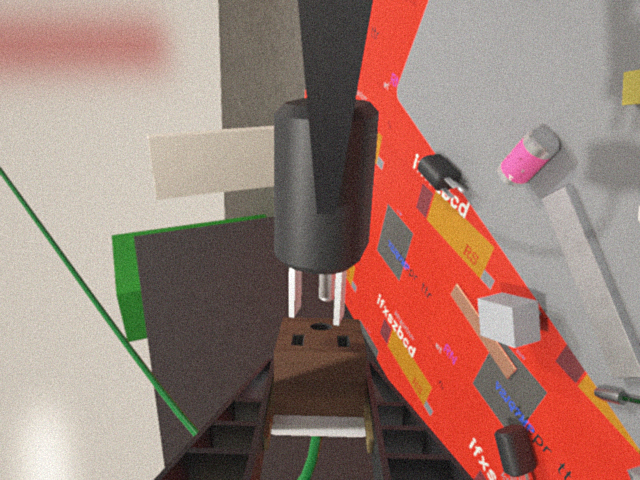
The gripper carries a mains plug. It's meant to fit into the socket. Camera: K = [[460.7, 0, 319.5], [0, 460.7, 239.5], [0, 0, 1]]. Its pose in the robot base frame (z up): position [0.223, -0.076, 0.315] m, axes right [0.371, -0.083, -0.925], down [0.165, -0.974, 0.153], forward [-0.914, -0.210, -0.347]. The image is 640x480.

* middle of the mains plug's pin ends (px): [321, 307]
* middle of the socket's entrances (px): [320, 333]
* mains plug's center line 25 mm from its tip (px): [324, 226]
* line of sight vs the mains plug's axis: 60°
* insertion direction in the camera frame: [-0.02, 0.99, 0.17]
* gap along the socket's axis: 8 mm
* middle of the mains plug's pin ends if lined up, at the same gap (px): [321, 307]
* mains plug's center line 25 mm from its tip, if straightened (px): [323, 221]
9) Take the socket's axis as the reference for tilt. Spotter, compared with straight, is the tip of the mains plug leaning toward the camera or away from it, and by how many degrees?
Away from the camera, 12°
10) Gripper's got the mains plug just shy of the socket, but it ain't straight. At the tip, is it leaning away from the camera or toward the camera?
Away
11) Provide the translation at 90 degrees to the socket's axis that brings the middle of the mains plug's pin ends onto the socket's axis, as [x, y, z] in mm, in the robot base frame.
[0.2, 0.0, 0.1]
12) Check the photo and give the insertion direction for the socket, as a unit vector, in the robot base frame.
[0.00, -0.99, 0.11]
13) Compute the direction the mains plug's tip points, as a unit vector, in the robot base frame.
[-0.20, -0.98, 0.04]
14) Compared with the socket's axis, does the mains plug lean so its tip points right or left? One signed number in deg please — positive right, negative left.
-1
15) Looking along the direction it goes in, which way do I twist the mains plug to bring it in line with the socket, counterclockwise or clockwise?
Twist it 15° counterclockwise.
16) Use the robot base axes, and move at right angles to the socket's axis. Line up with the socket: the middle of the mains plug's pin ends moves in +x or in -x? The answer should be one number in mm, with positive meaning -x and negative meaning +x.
0
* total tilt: 12°
